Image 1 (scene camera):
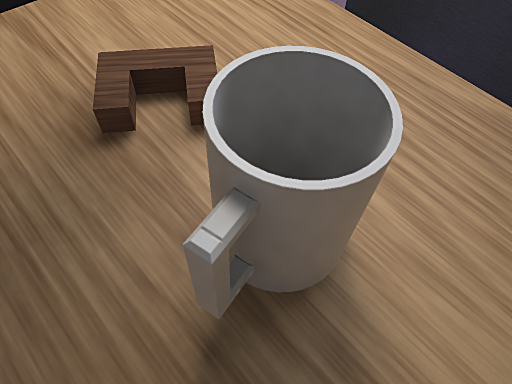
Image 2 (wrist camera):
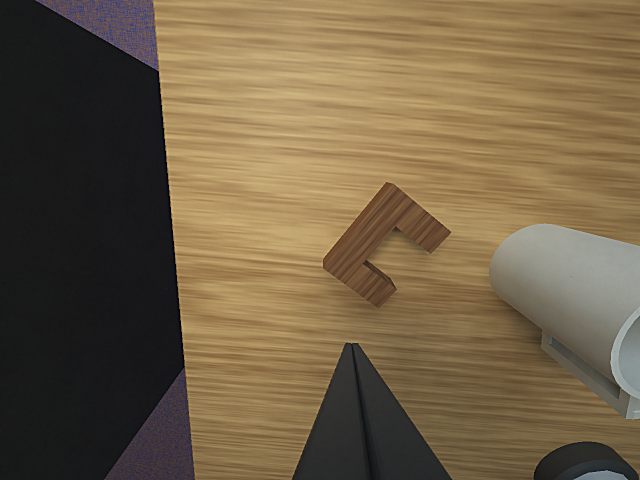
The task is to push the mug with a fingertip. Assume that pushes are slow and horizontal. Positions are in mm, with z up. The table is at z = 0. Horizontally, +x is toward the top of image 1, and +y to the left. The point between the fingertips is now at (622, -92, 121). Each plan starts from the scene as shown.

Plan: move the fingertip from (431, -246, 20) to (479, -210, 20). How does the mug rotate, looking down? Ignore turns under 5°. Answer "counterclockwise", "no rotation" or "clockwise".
no rotation

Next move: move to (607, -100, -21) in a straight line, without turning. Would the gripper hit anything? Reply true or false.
true

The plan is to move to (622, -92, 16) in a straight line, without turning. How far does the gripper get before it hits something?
About 101 mm

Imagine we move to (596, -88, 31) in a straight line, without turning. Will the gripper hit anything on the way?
No

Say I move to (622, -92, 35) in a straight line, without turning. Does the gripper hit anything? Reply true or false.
false

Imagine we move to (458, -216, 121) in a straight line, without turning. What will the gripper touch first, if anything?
Nothing
